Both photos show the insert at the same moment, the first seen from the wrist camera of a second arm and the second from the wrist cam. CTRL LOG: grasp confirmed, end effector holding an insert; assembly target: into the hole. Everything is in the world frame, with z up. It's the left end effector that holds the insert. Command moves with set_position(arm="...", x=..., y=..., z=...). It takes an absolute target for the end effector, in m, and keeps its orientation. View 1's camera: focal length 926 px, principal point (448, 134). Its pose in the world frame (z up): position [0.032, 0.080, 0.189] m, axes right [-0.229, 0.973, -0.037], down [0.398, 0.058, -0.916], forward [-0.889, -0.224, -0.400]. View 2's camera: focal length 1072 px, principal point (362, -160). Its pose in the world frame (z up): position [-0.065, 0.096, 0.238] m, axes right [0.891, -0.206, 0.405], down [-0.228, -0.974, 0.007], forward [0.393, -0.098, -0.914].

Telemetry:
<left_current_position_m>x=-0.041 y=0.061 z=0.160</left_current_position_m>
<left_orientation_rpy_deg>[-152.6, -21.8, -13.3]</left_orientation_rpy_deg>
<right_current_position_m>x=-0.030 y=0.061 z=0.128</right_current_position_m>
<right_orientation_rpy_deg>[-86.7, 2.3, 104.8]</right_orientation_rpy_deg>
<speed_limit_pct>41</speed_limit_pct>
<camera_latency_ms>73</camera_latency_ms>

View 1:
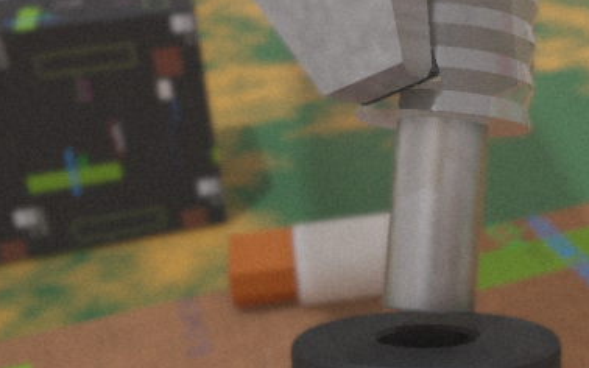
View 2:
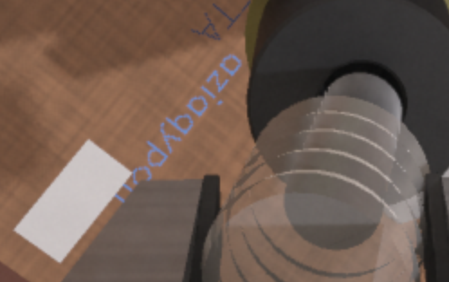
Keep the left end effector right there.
set_position(arm="left", x=-0.041, y=0.061, z=0.160)
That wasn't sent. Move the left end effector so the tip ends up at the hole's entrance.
set_position(arm="left", x=-0.040, y=0.061, z=0.158)
